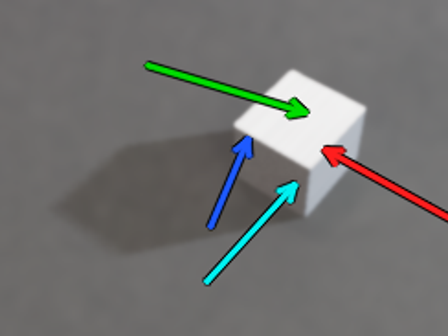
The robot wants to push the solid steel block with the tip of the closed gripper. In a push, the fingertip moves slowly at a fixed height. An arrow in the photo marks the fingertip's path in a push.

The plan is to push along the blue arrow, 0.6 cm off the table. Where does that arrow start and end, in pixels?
From [210, 226] to [248, 139]

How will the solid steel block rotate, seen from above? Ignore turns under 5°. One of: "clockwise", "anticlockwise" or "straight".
clockwise
